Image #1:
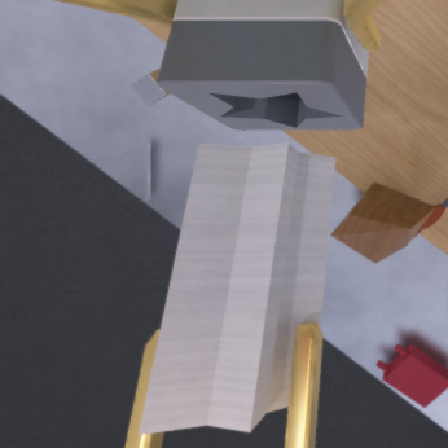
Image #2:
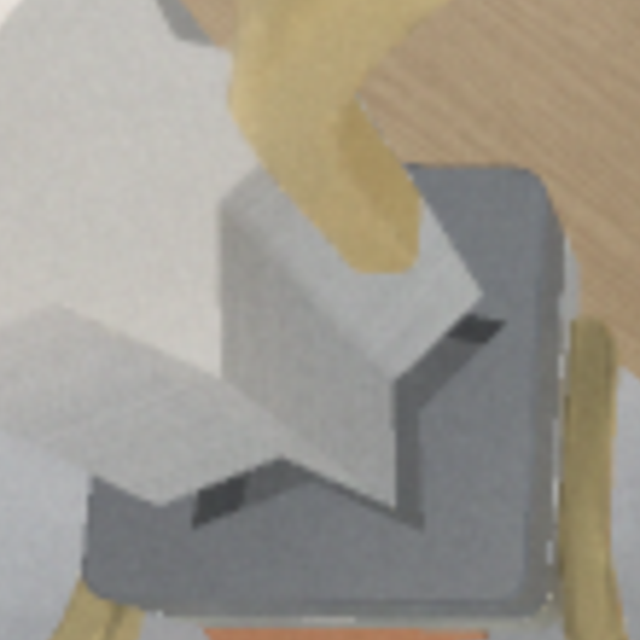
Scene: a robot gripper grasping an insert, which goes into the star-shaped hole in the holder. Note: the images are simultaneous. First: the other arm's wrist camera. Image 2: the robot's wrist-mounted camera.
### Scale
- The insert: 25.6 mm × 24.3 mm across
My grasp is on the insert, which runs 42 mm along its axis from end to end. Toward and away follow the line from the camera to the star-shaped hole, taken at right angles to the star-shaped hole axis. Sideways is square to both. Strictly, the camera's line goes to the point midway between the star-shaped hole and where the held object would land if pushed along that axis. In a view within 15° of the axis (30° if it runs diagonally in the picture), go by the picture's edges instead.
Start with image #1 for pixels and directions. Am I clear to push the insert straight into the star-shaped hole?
Yes. It's lined up and straight, so push it straight in.

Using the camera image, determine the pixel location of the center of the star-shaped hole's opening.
[274, 110]

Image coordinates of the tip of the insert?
[267, 154]

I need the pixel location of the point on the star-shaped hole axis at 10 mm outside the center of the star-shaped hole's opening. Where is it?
[267, 158]

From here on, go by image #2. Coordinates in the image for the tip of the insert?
[290, 349]

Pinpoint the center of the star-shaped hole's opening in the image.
[319, 376]

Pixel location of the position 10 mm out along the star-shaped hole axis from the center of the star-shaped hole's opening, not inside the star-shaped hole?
[284, 347]

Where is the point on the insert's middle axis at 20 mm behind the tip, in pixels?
[206, 273]

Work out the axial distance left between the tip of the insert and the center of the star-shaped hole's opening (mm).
9.2

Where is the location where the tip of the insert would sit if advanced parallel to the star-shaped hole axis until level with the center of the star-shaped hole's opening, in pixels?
[321, 376]

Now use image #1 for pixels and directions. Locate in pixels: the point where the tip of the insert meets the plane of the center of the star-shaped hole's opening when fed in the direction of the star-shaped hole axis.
[273, 110]
